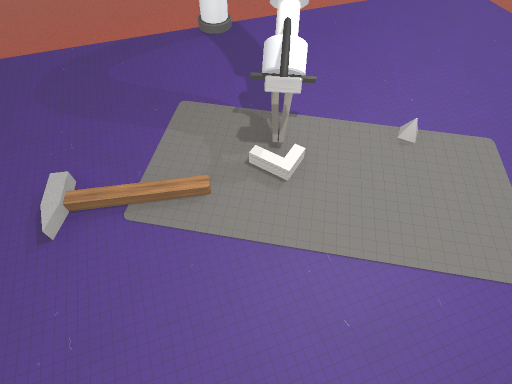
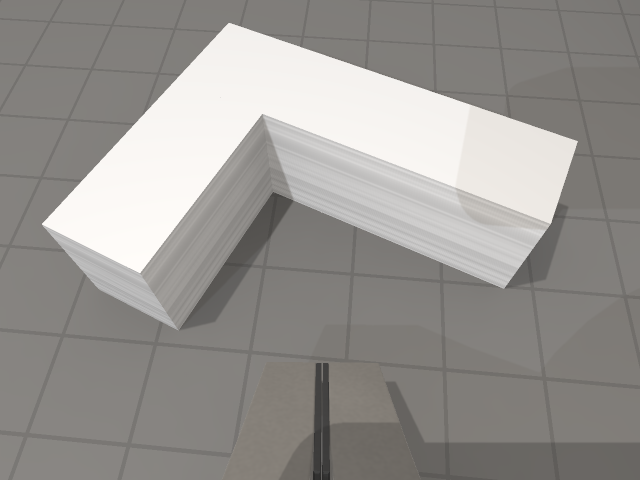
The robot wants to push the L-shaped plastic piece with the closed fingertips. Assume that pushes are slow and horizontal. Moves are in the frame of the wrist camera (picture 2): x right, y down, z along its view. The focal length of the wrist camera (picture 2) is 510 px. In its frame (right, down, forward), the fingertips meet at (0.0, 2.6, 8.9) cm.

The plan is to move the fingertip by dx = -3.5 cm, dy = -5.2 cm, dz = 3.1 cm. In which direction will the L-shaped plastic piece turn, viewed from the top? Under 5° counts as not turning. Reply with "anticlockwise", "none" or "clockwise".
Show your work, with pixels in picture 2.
The push goes from (322, 389) to (175, 130).
In picture 2, it goes mostly up.
The center of mass is at (303, 169). Projected to the push's height, it's at (303, 176).
The push's line passes left of the center of mass.
Pushing up, left of the center of mass, turns it clockwise.
Answer: clockwise
